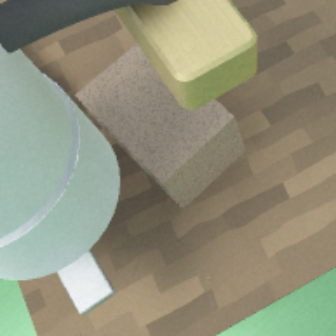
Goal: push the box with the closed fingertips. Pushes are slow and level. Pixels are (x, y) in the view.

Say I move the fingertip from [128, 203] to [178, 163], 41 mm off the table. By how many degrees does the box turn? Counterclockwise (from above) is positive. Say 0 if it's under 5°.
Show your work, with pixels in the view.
In the view, it goes mostly right.
The center of mass is at [165, 124]. Projected to the push's height, it's at [157, 111].
The push's line passes below the center of mass.
Pushing right, below the center of mass, turns it counterclockwise.
Answer: 24
